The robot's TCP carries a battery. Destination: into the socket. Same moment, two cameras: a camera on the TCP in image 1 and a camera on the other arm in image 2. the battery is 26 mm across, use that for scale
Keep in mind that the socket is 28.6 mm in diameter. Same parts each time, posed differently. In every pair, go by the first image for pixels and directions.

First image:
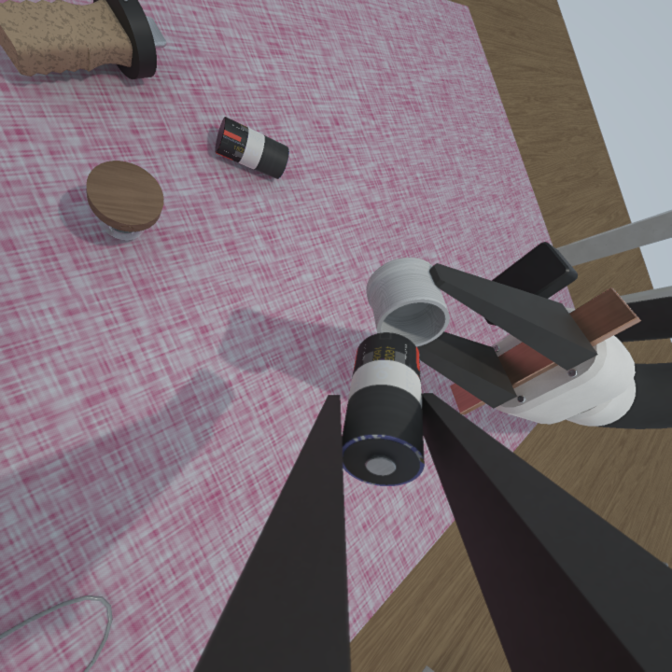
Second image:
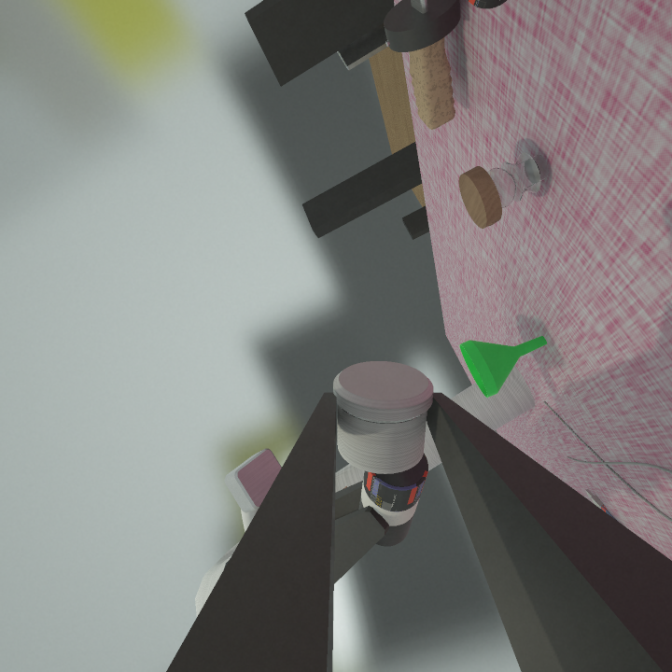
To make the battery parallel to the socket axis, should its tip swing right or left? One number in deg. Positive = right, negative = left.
-9
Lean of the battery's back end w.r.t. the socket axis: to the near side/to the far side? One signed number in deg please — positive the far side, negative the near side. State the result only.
-16
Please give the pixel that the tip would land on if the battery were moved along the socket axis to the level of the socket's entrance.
x=381, y=328
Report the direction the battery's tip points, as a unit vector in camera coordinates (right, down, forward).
[0.15, -0.59, 0.79]

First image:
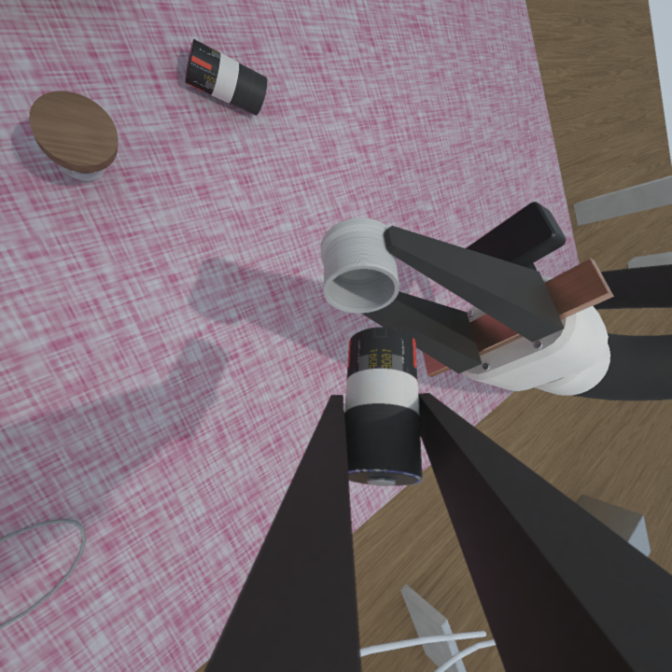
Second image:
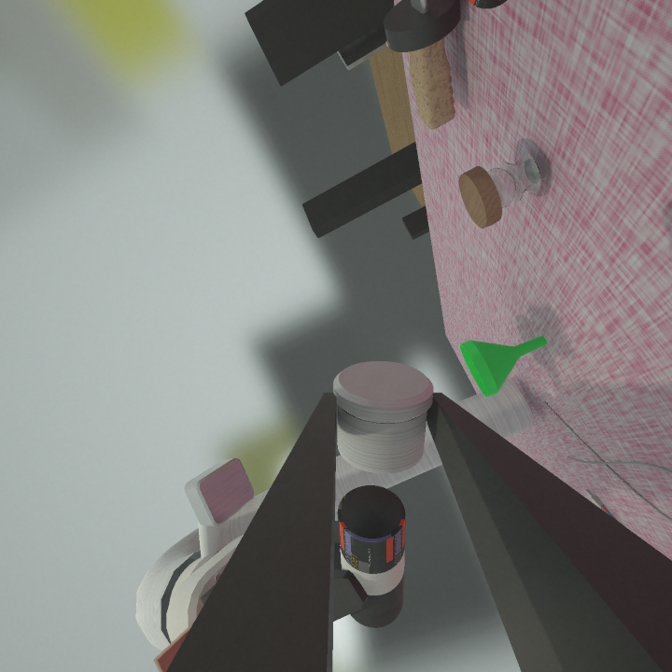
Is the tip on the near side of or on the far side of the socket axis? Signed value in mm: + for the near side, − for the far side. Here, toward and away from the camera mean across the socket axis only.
-2.0
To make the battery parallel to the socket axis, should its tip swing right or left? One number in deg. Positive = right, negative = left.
-5
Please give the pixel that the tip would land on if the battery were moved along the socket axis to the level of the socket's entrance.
x=377, y=293
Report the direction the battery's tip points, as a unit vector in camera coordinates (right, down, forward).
[0.07, -0.85, 0.52]

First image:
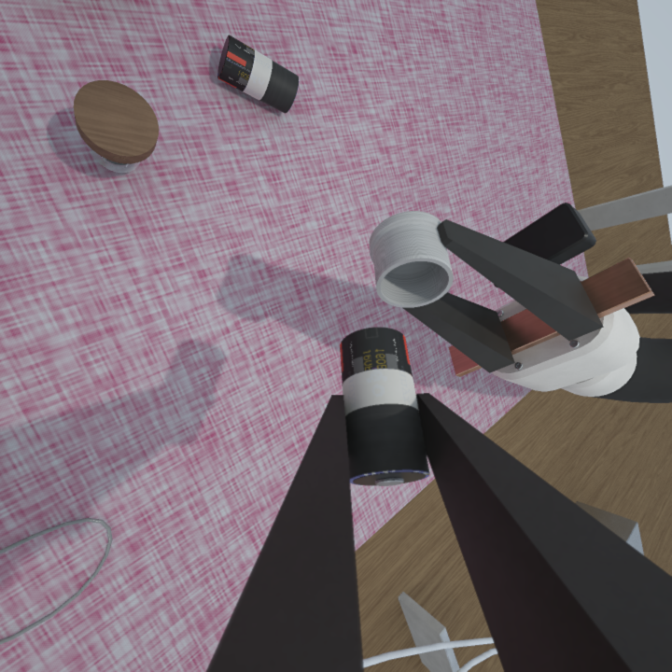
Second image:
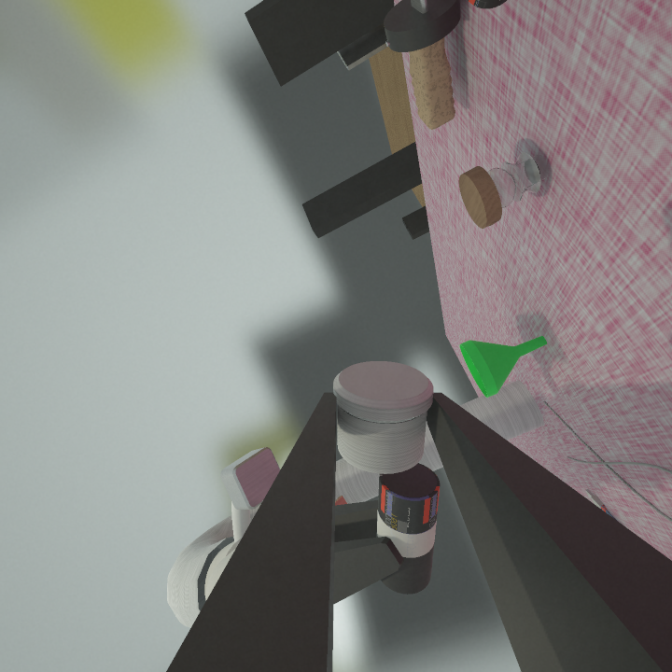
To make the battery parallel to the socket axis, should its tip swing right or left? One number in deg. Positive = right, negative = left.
2
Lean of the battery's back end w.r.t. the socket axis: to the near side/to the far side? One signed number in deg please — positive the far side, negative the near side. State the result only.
2
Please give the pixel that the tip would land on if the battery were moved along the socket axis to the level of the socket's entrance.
x=368, y=291
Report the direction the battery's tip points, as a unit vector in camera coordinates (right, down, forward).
[-0.06, -0.85, 0.52]

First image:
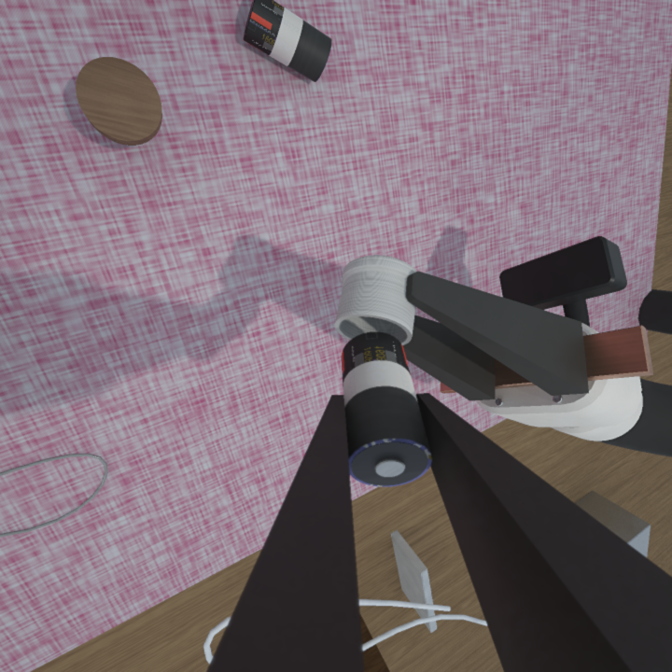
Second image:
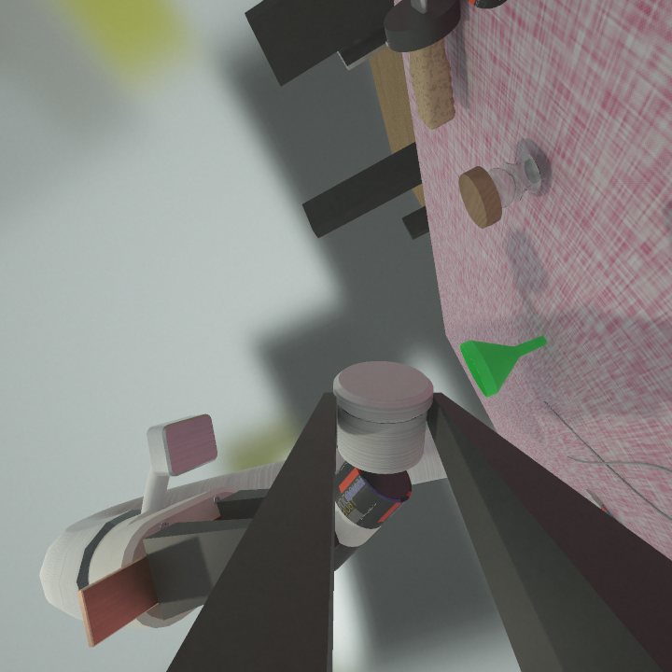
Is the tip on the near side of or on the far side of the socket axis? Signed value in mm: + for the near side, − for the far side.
-3.0
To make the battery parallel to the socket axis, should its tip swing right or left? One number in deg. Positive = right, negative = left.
12
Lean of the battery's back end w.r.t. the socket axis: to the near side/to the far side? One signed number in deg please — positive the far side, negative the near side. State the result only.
-30
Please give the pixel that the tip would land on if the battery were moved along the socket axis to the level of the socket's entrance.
x=376, y=335
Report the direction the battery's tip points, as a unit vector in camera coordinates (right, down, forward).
[-0.03, -0.62, 0.79]

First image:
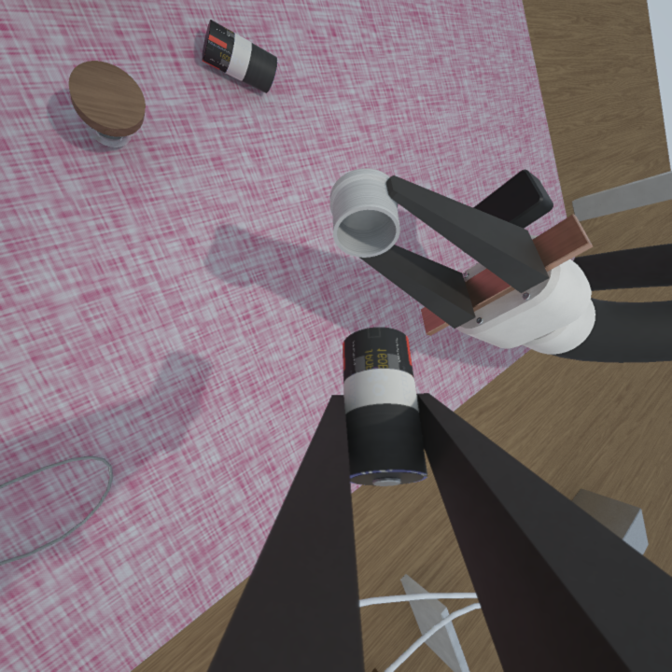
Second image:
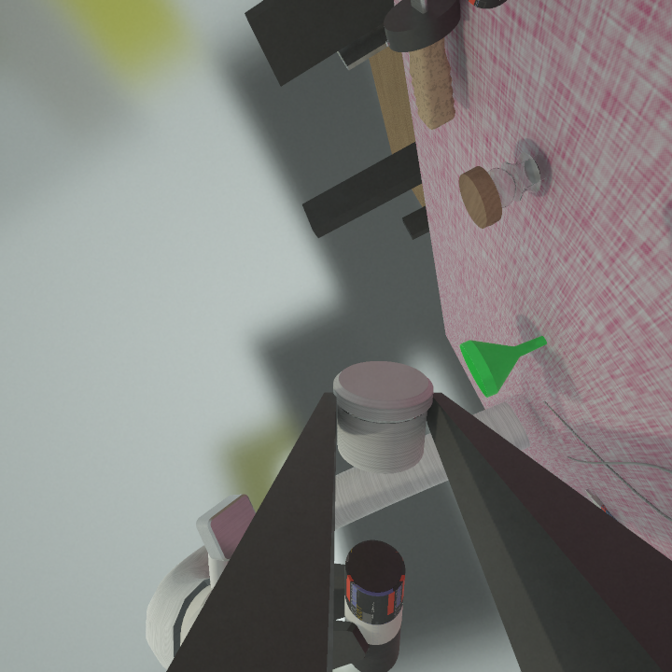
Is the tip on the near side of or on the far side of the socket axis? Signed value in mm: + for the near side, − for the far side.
0.0
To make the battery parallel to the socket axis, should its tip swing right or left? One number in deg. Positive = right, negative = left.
0
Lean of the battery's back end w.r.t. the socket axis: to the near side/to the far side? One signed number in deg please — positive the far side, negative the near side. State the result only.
0
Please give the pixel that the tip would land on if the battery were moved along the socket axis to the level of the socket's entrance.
x=366, y=233
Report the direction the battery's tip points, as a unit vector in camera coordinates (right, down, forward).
[-0.02, -0.85, 0.53]
